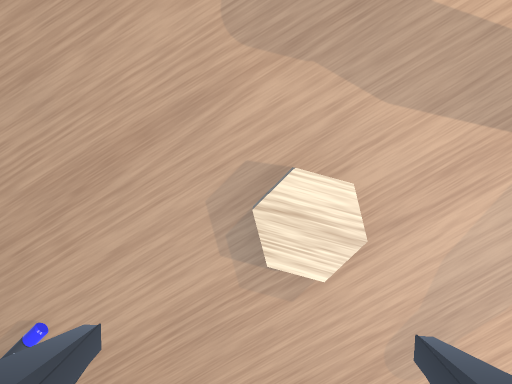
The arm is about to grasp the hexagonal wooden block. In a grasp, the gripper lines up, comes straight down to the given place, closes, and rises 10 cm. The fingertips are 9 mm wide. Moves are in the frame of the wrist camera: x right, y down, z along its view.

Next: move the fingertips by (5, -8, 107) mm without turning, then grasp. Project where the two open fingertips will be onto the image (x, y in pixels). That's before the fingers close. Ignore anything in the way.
(184, 253) and (345, 258)

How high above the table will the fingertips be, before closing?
6 mm

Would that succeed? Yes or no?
No

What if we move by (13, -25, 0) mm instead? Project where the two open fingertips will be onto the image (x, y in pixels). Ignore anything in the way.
(142, 255) and (456, 264)

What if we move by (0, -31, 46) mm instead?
(145, 224) and (368, 230)
